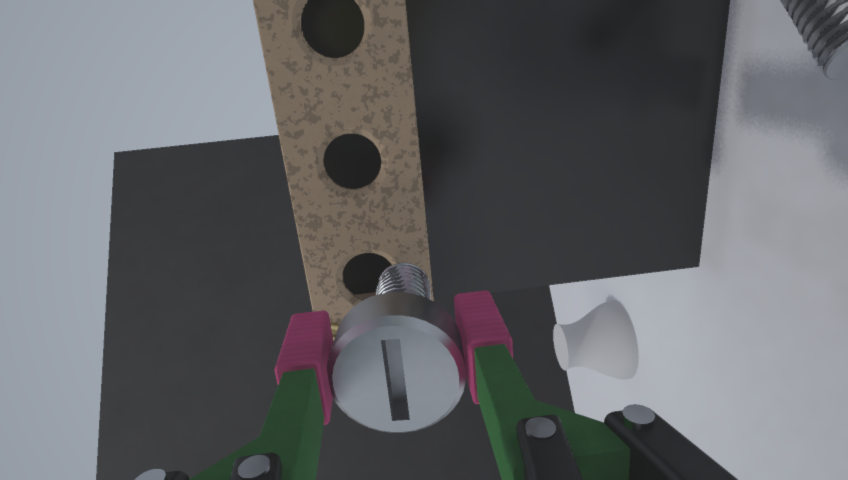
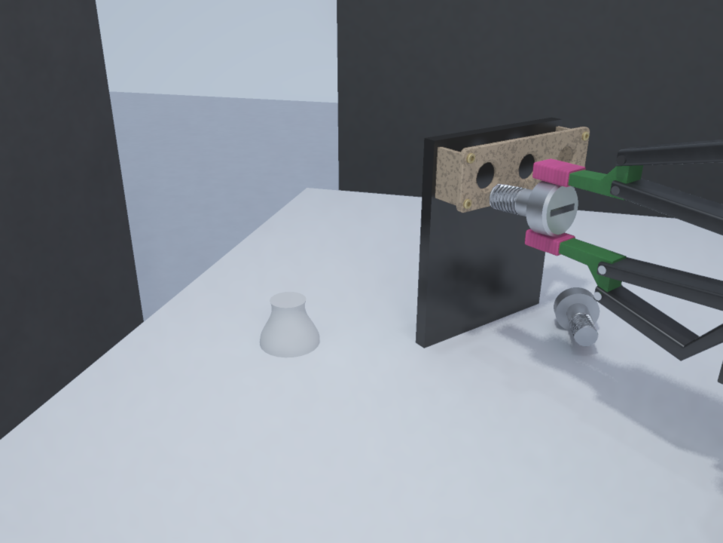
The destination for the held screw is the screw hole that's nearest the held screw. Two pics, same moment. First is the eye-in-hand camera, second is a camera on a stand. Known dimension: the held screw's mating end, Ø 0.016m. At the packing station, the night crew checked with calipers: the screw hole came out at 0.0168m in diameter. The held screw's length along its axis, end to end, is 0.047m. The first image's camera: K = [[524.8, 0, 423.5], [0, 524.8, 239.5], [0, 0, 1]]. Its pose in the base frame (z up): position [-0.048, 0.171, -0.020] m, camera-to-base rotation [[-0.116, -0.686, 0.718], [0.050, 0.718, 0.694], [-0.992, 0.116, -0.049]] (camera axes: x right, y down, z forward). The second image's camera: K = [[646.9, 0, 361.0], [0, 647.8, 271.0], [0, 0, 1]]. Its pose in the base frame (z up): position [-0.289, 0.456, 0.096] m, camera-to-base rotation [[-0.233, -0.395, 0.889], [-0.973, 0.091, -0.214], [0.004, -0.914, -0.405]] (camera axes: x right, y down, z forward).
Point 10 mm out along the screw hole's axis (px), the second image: (500, 180)
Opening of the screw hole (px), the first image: (368, 279)
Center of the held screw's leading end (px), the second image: (497, 196)
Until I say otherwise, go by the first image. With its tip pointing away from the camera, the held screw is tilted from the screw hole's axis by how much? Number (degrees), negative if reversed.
+1
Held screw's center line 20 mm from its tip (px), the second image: (523, 202)
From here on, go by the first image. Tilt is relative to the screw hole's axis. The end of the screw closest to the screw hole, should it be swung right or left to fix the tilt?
It should be swung left.
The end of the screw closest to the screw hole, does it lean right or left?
It leans right.
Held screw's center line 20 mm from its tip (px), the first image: (401, 318)
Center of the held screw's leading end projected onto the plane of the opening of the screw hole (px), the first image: (402, 273)
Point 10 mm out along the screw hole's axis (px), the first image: (368, 294)
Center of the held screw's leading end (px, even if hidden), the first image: (404, 285)
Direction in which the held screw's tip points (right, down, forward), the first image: [0.00, -0.36, 0.93]
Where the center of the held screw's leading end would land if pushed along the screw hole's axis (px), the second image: (487, 193)
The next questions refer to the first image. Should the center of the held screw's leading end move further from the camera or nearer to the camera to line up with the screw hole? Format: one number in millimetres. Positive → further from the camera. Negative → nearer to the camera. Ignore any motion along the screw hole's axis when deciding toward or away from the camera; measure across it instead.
+1.3
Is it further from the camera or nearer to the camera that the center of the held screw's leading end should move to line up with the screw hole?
Further
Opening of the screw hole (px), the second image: (488, 176)
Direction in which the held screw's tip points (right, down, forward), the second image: [-0.59, -0.24, 0.77]
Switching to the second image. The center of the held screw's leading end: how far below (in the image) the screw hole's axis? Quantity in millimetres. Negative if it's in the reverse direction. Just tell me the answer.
+9.8
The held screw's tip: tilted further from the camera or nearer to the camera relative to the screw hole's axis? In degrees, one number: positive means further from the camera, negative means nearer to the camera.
+1
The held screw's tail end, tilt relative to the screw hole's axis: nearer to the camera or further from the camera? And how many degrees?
1 degree nearer
